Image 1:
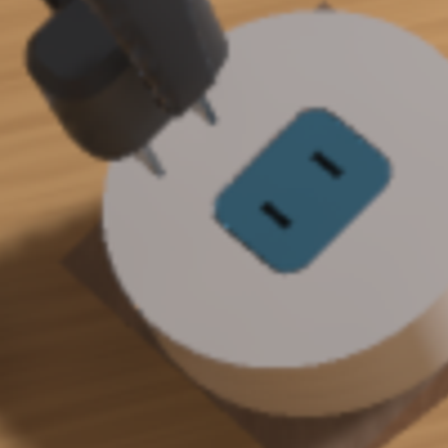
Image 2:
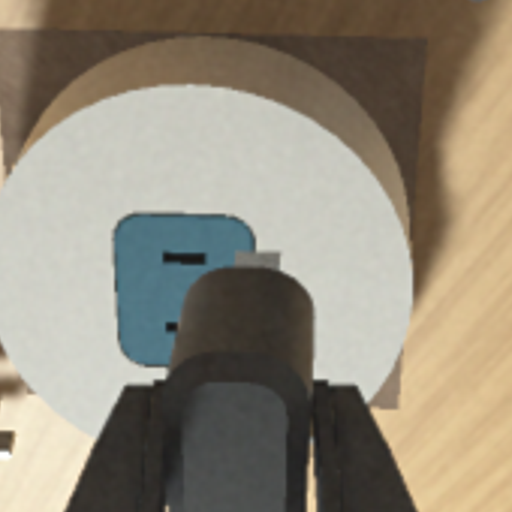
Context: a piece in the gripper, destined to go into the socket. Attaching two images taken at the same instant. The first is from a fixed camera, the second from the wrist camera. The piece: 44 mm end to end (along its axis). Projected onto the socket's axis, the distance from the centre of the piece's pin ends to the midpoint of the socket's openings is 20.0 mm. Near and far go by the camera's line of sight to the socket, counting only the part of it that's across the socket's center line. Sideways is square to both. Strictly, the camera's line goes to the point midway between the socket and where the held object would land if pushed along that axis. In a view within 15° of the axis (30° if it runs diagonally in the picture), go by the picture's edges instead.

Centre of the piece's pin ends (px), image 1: (177, 140)
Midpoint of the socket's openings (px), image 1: (301, 189)
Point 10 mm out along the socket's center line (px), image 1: (288, 164)
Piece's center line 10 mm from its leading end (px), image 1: (162, 113)
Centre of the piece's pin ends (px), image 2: (258, 294)
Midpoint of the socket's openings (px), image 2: (185, 293)
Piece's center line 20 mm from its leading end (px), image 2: (248, 366)
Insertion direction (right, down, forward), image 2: [0.07, -0.56, 0.83]
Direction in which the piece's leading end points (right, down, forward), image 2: [0.07, -0.56, 0.83]
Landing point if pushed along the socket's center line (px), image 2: (266, 233)
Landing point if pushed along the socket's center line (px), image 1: (206, 192)
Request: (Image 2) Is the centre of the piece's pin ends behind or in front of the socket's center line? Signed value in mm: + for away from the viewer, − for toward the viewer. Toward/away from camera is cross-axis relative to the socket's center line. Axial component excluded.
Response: -13.2
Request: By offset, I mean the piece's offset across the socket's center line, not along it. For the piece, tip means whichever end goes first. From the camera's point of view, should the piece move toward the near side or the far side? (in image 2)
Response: Toward the far side.
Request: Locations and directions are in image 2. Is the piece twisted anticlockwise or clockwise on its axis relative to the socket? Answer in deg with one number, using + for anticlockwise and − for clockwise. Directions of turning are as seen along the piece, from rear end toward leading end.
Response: 0
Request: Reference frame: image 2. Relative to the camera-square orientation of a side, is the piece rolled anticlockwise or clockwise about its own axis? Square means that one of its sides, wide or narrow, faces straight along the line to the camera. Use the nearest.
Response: Anticlockwise
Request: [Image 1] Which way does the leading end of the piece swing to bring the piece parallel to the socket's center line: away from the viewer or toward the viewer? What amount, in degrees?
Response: 0 degrees
